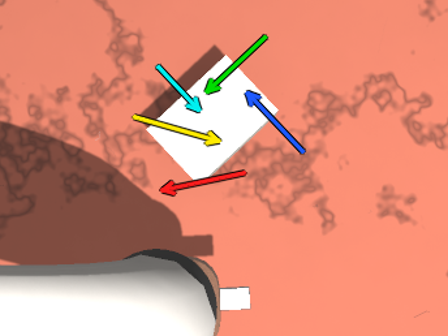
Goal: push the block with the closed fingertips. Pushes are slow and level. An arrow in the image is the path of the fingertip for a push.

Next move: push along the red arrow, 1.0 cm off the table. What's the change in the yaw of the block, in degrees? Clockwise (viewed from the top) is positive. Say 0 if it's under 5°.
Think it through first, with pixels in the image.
The push goes from (244, 173) to (162, 190).
In the image, it goes mostly left.
The center of mass is at (213, 122).
The push's line passes below the center of mass.
Pushing left, below the center of mass, turns it clockwise.
Answer: 19
